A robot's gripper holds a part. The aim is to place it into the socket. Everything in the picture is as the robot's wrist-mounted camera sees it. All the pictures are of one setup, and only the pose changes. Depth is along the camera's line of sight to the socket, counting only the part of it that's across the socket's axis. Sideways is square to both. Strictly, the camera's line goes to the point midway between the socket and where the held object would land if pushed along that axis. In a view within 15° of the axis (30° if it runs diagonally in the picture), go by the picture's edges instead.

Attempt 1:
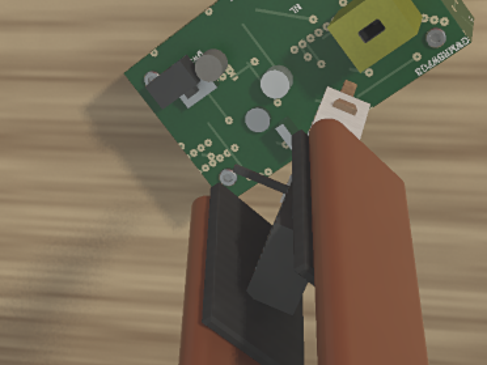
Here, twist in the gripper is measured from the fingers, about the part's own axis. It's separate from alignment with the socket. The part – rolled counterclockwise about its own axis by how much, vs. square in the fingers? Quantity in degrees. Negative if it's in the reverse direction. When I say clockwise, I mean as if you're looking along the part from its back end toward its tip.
31

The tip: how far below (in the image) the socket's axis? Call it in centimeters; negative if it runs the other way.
0.1
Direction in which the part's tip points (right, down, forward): [0.23, -0.47, 0.85]

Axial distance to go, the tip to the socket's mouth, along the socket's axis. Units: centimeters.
Hard to tell when looking along the axis: about 2.1 to 4.4 cm. A side view would help.

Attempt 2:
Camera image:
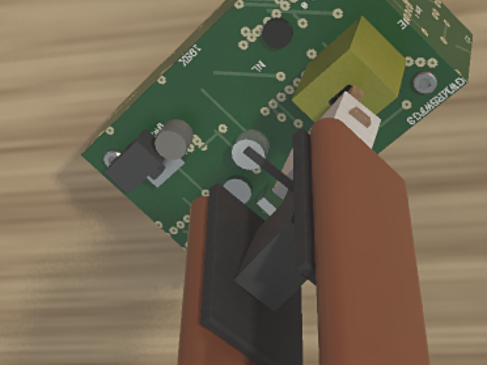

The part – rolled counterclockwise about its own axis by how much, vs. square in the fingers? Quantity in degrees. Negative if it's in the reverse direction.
14

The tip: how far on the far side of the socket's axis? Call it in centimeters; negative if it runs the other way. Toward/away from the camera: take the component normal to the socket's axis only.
-0.2
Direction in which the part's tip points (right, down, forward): [0.25, -0.45, 0.86]
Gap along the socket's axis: 0.2 cm

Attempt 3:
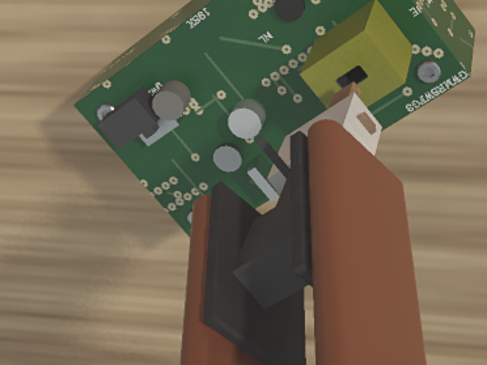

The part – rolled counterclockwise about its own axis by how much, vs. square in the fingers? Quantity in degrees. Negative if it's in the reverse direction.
0

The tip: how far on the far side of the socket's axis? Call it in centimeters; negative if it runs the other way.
0.0
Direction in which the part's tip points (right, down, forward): [0.23, -0.47, 0.85]
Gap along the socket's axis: 0.6 cm

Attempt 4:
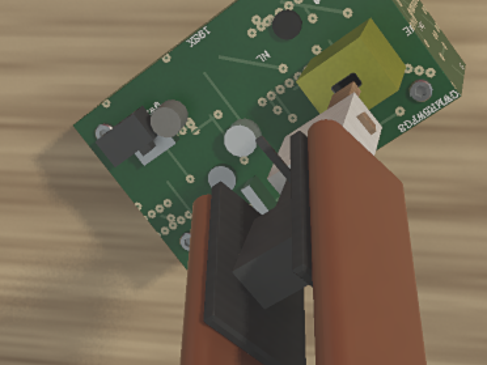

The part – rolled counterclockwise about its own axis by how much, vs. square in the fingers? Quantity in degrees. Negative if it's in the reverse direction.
0

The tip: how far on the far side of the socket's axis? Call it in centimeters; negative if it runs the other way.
-0.2
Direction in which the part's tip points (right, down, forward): [0.23, -0.47, 0.85]
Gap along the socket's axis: 1.0 cm

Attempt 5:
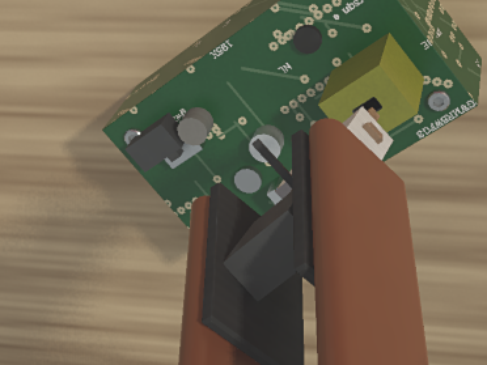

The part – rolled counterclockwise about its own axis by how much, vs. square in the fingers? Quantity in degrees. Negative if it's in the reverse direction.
7

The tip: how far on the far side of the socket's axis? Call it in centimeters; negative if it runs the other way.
-0.6
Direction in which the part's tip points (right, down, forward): [0.32, -0.36, 0.88]
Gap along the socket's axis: 1.6 cm

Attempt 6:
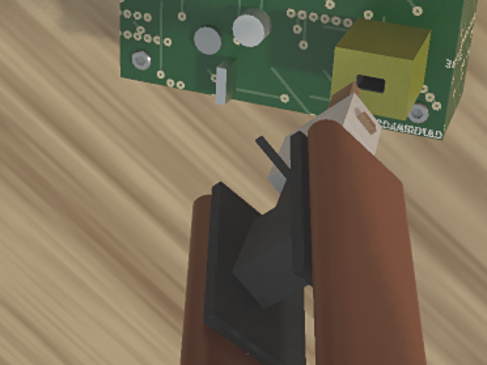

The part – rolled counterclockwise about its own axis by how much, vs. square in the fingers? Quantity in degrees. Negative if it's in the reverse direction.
0

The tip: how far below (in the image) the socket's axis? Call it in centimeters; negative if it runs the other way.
-0.3
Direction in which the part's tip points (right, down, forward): [0.23, -0.47, 0.85]
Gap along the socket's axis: 1.2 cm

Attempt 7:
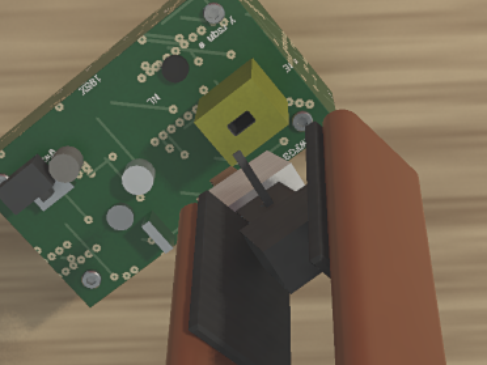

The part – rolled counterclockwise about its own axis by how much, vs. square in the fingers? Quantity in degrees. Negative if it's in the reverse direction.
-8

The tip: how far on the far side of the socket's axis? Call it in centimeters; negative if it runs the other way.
0.3
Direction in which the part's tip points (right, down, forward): [-0.23, -0.15, 0.96]
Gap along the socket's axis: 2.2 cm

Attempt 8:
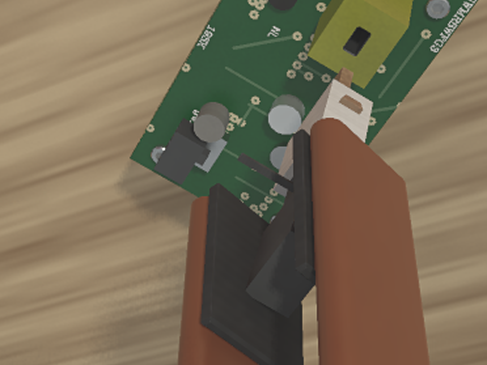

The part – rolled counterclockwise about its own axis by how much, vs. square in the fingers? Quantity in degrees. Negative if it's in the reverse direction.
20

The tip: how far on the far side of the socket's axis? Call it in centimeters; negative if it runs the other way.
0.3
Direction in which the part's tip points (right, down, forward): [0.20, -0.52, 0.83]
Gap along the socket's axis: 0.8 cm
